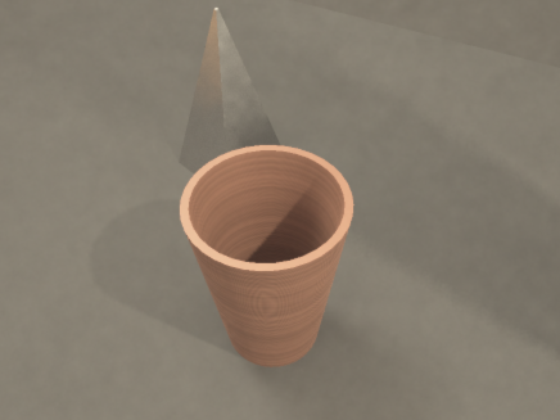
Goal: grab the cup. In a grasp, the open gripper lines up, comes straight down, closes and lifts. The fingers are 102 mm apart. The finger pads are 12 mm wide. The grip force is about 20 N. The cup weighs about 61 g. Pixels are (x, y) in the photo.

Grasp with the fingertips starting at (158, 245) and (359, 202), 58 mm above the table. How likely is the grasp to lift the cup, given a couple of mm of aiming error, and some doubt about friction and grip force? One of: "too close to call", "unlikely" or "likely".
too close to call
